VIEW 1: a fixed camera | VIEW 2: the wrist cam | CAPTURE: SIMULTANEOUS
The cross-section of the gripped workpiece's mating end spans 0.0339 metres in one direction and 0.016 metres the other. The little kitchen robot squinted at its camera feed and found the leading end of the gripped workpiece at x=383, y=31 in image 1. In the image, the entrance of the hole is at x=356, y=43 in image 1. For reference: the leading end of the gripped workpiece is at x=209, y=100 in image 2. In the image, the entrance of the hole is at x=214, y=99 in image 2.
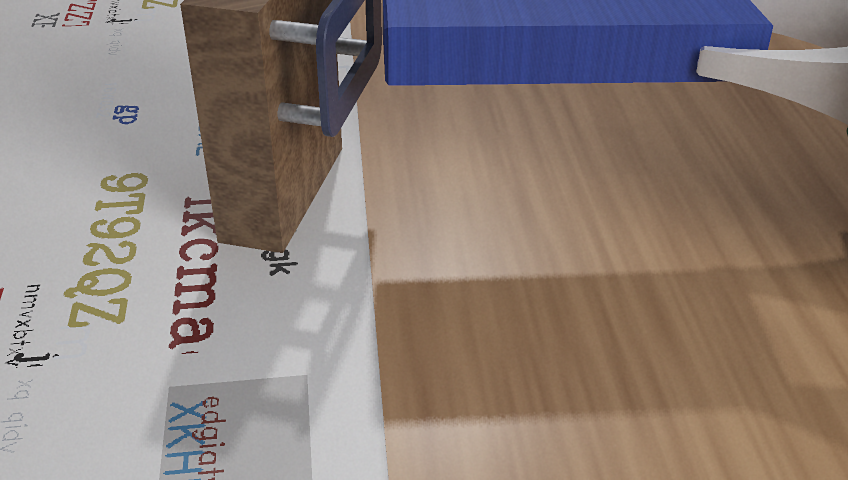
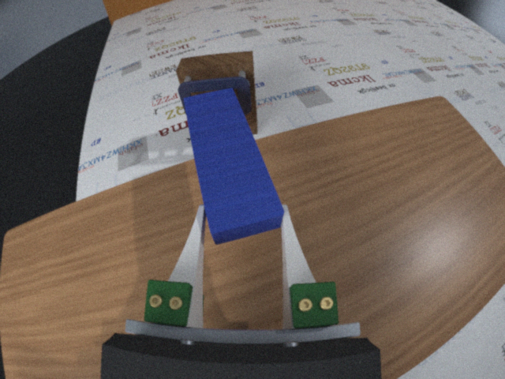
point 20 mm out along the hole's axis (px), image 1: x=426, y=51
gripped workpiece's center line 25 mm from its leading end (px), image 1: x=475, y=30
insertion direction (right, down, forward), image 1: [-0.97, -0.15, 0.18]
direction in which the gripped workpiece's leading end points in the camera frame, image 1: [-1.00, 0.02, -0.05]
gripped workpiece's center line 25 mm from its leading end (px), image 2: x=215, y=123
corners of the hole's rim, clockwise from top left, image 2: x=189, y=92, x=237, y=88, x=239, y=106, x=194, y=110
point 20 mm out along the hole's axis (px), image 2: x=211, y=117
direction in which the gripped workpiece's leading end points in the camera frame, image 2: [-0.29, -0.81, 0.52]
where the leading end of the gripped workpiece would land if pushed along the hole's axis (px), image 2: x=210, y=93
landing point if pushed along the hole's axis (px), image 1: x=353, y=27
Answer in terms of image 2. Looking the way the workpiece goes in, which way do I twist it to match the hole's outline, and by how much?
Counterclockwise, 4°
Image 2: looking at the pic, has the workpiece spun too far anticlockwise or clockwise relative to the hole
clockwise
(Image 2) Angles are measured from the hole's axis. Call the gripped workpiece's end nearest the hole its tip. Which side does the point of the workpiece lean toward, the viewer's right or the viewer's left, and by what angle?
The viewer's left, 16°
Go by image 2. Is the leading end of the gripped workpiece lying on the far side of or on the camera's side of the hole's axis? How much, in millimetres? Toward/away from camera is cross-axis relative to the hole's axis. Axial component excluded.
4.7 mm to the camera's side
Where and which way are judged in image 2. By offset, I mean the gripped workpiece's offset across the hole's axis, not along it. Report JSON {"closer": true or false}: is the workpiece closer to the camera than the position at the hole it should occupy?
{"closer": true}
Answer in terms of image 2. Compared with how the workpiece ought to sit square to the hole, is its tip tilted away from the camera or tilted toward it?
Away from the camera
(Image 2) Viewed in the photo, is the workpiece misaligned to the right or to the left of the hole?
Left
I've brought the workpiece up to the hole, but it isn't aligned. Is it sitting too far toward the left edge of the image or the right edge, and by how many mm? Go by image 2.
The left edge, 3.8 mm
